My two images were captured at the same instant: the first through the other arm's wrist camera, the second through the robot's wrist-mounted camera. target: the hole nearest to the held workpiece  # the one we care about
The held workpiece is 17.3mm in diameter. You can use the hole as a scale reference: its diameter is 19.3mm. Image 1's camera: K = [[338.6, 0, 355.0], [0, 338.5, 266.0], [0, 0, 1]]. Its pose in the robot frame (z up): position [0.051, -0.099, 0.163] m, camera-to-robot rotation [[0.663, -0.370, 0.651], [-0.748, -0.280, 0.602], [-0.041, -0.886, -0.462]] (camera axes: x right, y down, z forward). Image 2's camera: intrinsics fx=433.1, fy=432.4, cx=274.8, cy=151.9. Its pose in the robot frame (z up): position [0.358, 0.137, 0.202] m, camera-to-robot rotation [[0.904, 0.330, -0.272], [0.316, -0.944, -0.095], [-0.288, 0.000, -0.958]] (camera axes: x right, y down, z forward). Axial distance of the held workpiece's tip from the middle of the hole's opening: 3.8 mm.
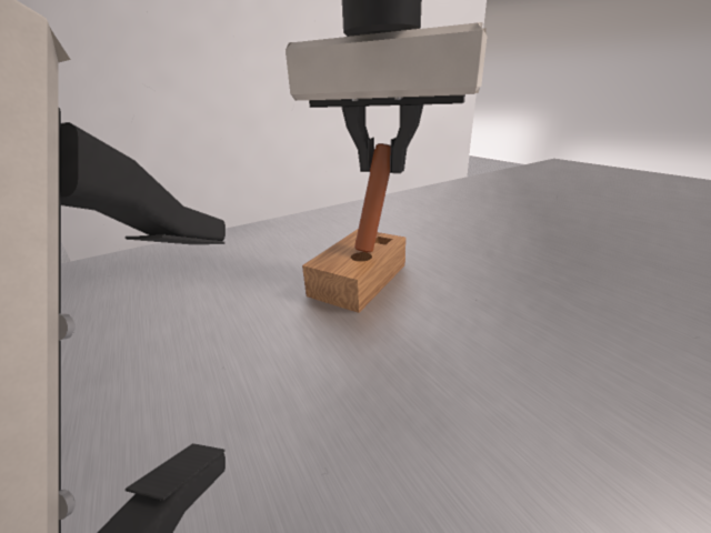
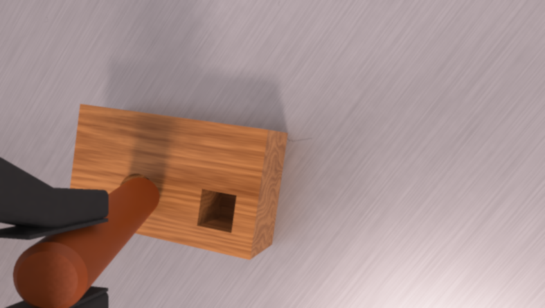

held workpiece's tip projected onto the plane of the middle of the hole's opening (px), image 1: x=363, y=254
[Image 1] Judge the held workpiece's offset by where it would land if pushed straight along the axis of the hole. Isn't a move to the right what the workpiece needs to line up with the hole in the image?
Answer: No
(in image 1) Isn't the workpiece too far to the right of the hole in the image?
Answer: Yes
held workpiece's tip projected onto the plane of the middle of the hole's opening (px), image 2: x=145, y=195
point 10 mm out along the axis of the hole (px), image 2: x=122, y=196
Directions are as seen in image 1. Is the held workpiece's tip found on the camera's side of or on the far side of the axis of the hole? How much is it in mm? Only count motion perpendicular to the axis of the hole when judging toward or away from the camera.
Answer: far side, 4 mm
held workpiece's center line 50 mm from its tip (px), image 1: x=375, y=194
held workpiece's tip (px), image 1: x=363, y=250
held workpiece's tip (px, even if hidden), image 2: x=140, y=195
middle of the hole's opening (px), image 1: x=361, y=256
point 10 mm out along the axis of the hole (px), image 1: x=361, y=246
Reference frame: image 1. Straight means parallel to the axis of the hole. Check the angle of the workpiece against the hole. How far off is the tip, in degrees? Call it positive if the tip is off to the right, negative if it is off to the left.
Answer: -14°
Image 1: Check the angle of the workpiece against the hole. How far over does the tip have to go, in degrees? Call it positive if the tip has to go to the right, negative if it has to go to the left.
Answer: +14°
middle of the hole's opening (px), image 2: x=136, y=194
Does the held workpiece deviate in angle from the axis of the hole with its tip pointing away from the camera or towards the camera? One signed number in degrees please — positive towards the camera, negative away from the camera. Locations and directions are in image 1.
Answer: 17
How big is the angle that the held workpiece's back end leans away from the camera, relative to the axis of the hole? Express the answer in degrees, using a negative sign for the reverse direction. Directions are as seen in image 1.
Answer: 17
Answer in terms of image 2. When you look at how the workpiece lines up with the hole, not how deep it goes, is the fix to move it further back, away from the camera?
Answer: Yes
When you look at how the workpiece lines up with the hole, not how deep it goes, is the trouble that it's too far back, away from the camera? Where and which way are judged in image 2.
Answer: No
